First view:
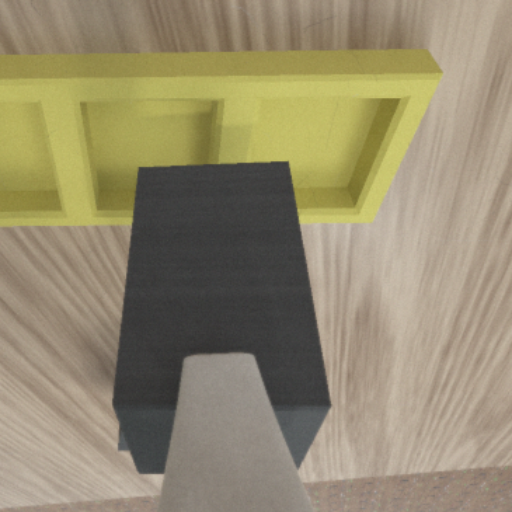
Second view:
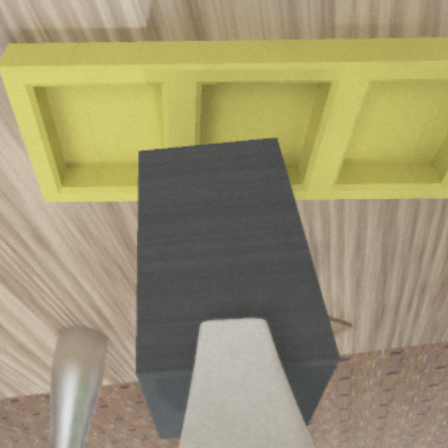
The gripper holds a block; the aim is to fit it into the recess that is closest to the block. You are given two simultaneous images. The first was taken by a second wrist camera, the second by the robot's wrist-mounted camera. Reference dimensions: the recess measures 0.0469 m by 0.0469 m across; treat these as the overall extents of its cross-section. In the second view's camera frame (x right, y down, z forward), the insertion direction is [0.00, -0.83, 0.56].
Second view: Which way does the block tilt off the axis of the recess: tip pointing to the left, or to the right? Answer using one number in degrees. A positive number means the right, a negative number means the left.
-3

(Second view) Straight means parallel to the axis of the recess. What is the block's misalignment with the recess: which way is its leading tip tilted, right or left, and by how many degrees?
Left, 3 degrees

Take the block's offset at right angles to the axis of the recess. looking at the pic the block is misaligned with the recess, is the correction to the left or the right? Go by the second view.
to the right

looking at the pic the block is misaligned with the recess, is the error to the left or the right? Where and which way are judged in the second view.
to the left

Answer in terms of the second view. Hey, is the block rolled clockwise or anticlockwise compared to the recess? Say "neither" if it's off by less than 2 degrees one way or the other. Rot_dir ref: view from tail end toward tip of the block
Anticlockwise

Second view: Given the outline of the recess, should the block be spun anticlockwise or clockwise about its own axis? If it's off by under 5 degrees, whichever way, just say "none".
none

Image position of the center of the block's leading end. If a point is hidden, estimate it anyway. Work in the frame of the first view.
(211, 219)

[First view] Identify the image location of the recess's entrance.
(150, 164)

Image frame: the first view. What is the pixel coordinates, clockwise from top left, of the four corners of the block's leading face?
(141, 167), (285, 161), (268, 261), (154, 264)

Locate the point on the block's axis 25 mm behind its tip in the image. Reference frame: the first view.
(212, 275)

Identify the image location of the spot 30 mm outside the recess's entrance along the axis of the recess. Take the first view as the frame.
(149, 219)

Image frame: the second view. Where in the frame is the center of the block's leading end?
(208, 195)

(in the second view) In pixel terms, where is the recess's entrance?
(258, 142)

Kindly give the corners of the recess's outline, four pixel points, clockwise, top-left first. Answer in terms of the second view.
(201, 87), (332, 85), (303, 187), (198, 188)

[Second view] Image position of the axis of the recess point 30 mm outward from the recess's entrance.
(266, 194)

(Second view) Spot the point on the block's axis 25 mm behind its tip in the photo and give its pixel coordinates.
(214, 246)

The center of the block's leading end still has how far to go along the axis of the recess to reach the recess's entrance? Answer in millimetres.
30.4 mm

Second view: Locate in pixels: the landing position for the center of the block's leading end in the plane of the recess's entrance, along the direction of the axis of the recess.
(205, 143)

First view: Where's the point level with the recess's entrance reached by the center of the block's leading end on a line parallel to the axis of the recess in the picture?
(206, 164)

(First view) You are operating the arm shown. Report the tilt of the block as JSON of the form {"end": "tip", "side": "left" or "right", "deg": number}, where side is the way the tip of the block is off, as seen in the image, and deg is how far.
{"end": "tip", "side": "right", "deg": 3}
